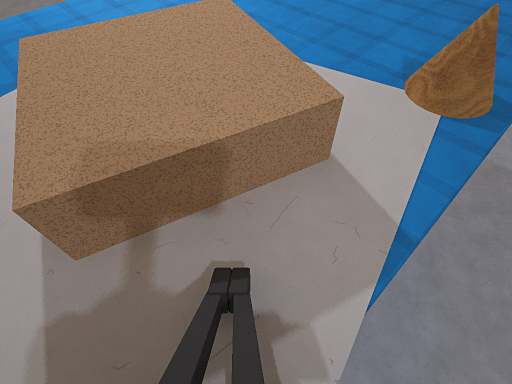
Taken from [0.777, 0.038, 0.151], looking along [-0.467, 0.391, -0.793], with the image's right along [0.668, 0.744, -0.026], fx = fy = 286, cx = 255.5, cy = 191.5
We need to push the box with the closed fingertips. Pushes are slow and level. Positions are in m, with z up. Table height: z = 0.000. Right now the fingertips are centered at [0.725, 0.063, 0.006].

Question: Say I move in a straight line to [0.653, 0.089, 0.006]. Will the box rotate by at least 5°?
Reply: No

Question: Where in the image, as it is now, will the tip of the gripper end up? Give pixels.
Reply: [194, 174]

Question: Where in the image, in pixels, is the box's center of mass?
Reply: [168, 96]

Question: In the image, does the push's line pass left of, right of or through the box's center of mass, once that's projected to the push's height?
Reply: Through it

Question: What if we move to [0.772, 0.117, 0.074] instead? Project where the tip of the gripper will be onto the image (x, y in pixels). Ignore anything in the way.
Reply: [428, 195]

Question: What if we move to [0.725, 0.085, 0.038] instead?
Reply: [262, 220]

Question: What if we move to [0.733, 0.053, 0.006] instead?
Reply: [226, 301]

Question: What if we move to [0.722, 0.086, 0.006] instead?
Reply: [259, 245]
